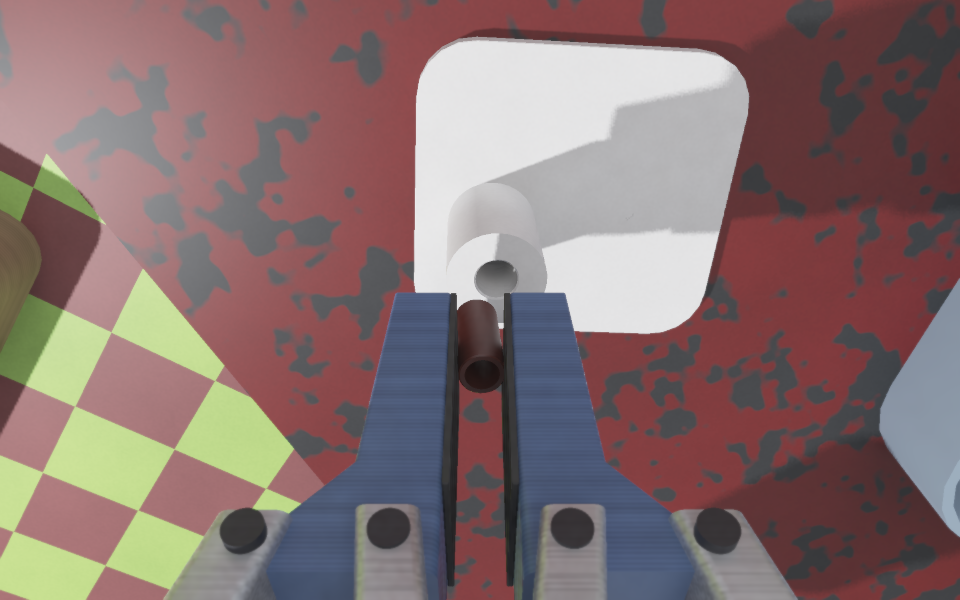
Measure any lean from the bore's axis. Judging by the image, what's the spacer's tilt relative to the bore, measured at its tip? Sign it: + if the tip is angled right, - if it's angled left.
-2°
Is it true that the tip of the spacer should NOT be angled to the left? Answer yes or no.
yes
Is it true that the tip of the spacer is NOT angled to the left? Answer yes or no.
no
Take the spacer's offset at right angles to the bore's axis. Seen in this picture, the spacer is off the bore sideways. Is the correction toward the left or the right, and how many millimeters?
Toward the right, 4.1 mm
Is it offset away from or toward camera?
Away
